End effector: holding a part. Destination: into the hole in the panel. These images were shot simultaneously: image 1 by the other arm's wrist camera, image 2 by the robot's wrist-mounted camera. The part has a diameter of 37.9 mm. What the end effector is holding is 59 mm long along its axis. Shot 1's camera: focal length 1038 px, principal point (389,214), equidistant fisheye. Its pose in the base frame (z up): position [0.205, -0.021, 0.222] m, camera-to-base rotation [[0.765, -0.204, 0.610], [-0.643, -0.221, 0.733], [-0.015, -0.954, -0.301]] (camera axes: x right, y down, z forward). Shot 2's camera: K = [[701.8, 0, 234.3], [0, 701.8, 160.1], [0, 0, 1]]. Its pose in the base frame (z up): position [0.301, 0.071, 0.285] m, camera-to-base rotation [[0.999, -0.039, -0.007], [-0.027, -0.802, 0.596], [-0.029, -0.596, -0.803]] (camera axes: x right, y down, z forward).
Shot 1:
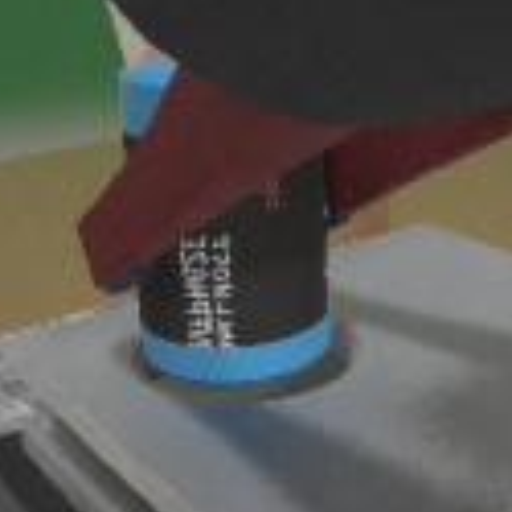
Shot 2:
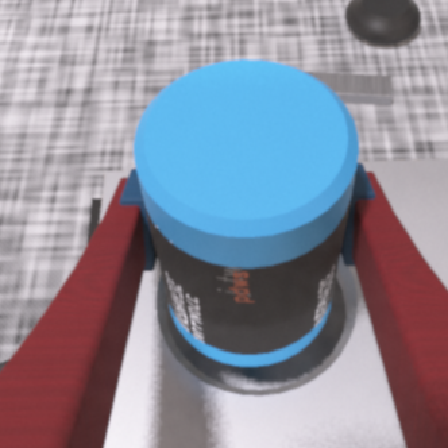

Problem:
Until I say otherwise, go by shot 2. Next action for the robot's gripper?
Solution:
It's lined up and straight, so slide it straight in.
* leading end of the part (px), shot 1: (237,348)
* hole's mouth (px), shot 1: (246,349)
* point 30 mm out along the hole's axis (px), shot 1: (237,206)
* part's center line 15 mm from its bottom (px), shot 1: (232,278)
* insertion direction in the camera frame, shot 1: [0.01, 0.95, 0.30]
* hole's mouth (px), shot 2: (256,295)
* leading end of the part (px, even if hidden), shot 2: (249,290)
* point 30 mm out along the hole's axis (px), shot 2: (255,228)
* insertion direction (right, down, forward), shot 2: [0.03, 0.60, 0.80]
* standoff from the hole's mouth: 0.1 mm
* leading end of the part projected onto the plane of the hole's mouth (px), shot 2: (249,290)
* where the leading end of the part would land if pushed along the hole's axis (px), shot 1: (237,349)
